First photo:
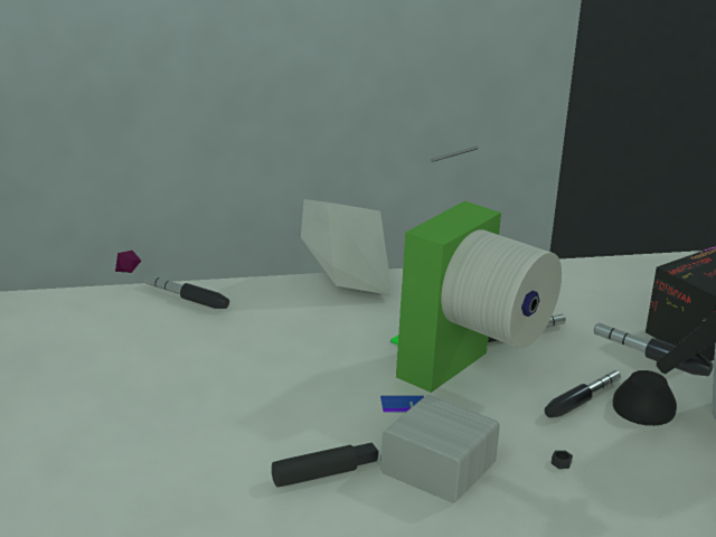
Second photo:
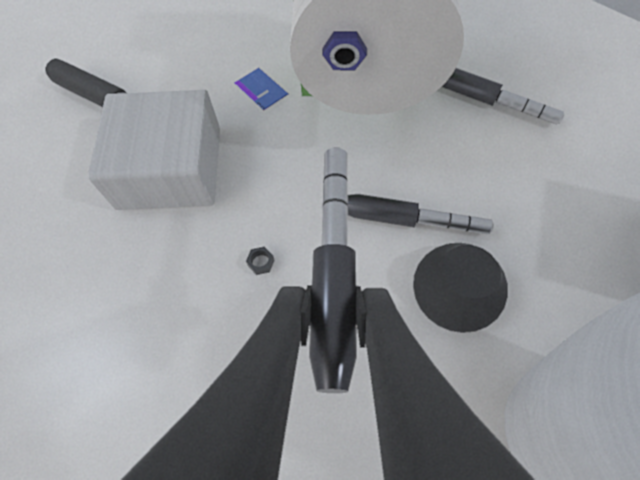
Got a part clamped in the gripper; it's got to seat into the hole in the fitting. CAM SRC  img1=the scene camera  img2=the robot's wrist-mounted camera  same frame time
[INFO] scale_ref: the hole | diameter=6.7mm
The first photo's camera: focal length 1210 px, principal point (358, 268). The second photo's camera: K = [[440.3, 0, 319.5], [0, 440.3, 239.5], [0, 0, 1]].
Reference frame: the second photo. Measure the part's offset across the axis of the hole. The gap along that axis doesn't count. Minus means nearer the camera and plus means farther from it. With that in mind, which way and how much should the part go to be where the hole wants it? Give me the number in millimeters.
+1 mm

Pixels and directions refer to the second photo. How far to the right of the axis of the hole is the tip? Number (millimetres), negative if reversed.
-2

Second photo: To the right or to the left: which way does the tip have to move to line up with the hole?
right

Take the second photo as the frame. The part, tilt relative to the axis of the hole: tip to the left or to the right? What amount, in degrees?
0.0°
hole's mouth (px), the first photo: (533, 304)
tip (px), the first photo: (595, 328)
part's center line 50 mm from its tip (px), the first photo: (687, 361)
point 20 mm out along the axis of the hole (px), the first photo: (567, 316)
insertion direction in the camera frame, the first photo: [-0.79, -0.30, 0.53]
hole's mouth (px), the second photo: (344, 56)
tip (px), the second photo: (335, 152)
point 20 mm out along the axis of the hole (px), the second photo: (344, 105)
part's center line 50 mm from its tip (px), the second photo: (333, 335)
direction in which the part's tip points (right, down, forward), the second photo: [0.03, -0.90, 0.44]
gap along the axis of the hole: 37 mm
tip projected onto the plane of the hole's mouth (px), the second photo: (337, 53)
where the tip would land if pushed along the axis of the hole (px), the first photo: (531, 304)
